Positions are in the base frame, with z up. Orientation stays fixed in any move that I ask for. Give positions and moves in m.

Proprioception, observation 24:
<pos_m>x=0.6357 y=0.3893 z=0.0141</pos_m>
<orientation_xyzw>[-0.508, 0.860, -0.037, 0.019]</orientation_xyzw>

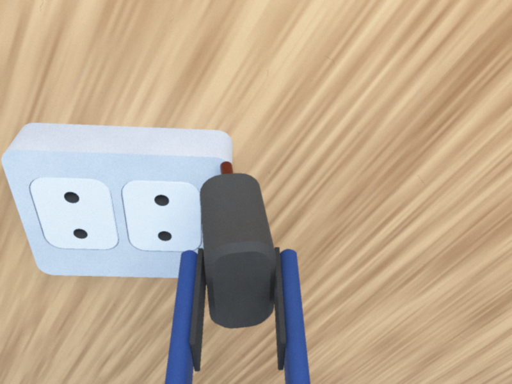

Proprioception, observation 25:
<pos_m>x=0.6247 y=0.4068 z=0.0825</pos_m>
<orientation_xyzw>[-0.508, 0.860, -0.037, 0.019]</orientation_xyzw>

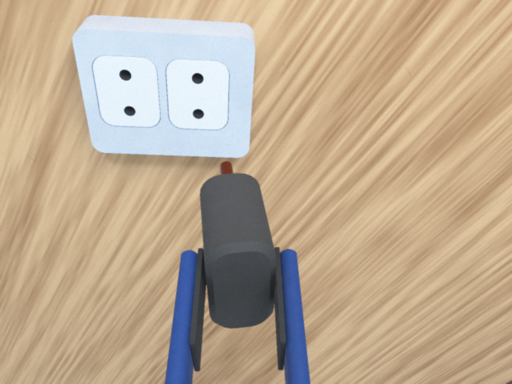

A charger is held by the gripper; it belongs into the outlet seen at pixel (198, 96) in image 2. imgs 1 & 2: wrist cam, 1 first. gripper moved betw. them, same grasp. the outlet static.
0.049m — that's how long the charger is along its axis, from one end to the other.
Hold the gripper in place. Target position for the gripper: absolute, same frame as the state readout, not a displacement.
x=0.6247 y=0.4068 z=0.0825
